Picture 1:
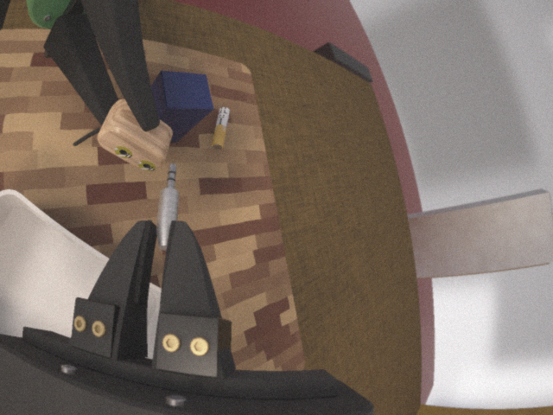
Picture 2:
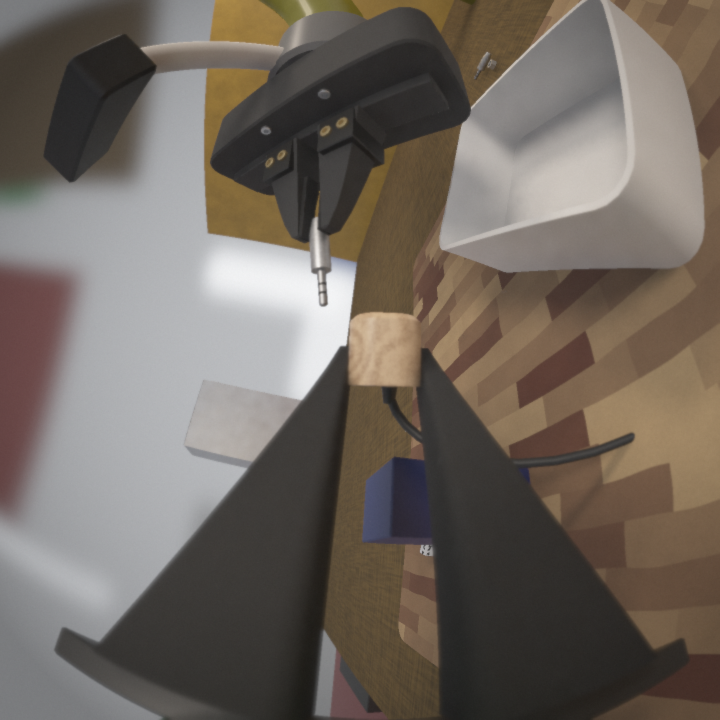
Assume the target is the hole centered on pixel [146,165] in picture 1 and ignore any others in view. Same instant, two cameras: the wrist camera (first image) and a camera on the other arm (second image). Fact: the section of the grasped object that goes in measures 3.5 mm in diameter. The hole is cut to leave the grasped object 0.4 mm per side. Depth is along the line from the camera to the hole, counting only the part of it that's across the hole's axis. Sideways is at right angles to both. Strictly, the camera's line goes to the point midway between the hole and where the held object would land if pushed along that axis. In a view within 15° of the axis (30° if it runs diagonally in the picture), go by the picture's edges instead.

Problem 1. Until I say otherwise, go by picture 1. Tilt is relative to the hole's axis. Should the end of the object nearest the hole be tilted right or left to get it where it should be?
right

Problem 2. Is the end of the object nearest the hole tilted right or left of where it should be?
left

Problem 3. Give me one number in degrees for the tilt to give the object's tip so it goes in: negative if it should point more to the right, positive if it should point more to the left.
-5°

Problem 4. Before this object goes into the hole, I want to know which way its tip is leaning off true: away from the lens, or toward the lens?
Away from the lens

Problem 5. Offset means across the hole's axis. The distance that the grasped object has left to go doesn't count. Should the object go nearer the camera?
No

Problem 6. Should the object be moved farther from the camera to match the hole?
Yes

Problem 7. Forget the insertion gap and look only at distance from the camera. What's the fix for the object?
Move it away from the camera.

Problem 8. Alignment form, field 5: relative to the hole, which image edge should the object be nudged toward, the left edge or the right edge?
Left edge

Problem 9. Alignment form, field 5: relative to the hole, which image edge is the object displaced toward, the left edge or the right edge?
Right edge

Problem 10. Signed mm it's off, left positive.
-11.9 mm
